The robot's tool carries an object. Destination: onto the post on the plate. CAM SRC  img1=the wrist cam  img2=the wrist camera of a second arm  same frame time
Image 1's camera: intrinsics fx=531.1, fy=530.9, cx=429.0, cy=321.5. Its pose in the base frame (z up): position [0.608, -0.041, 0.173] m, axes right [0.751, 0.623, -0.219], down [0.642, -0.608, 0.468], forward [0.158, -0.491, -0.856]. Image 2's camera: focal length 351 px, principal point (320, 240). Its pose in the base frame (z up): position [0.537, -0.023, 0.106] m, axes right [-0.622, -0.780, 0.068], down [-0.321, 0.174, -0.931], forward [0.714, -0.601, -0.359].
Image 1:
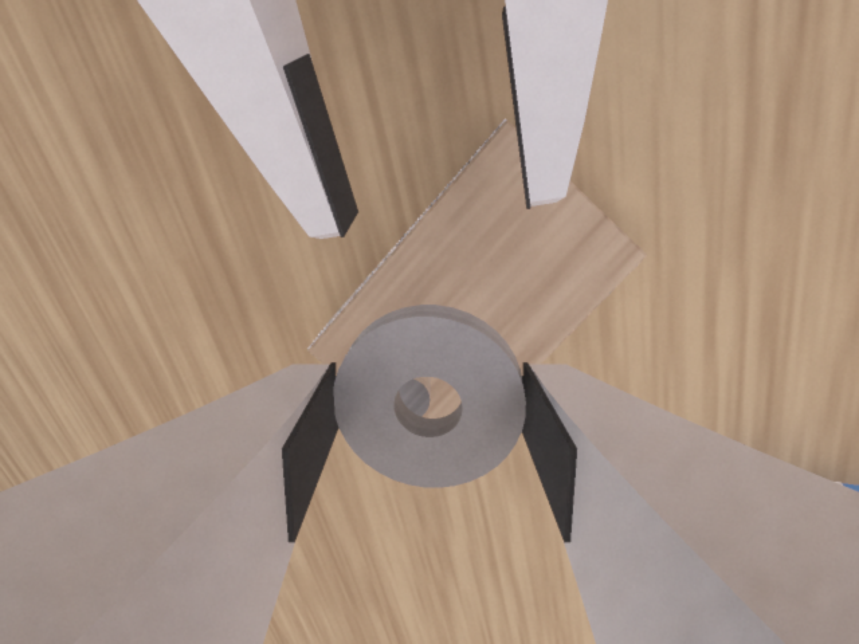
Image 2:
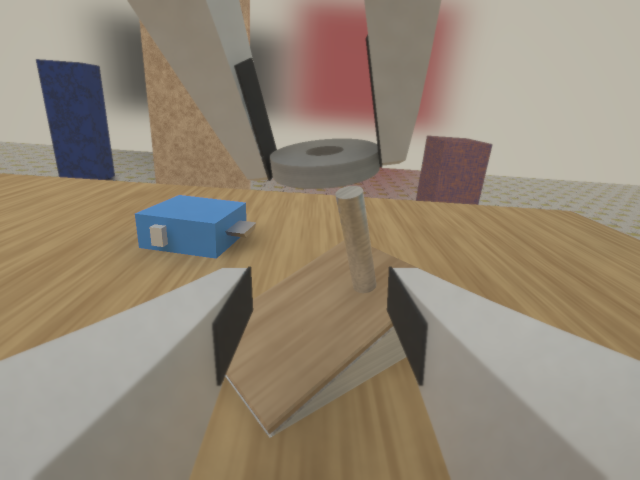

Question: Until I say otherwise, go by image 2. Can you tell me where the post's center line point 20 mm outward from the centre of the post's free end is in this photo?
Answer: (340, 143)
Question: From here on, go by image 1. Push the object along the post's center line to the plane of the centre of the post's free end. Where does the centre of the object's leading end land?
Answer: (431, 370)
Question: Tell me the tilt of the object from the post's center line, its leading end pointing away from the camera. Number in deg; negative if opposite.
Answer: -6.9
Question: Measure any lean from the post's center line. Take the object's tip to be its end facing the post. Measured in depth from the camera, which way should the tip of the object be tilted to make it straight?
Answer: Away from the camera
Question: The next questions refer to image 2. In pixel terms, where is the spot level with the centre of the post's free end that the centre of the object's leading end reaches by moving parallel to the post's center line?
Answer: (332, 202)
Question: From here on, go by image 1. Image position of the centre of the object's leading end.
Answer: (431, 390)
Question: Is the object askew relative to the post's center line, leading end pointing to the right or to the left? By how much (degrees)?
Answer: Right, 4.9°
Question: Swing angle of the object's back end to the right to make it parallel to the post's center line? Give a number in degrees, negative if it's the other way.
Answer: 4.9
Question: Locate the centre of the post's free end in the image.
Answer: (406, 400)
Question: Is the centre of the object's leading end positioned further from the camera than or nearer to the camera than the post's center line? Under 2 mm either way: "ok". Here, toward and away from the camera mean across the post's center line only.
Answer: Nearer
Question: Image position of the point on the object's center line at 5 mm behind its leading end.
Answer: (429, 401)
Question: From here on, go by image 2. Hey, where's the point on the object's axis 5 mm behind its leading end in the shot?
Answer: (324, 157)
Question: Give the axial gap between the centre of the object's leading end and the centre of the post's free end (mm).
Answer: 13.1 mm
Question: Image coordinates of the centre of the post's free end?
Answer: (349, 192)
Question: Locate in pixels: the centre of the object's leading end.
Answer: (325, 171)
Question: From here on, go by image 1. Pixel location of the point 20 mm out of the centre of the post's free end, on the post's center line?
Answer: (402, 437)
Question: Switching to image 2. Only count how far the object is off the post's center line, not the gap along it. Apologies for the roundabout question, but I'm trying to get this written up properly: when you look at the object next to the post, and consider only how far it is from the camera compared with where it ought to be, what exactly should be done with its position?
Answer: Move it farther from the camera
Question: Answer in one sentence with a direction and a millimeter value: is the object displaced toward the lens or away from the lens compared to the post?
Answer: It is displaced 6.3 mm toward the lens.
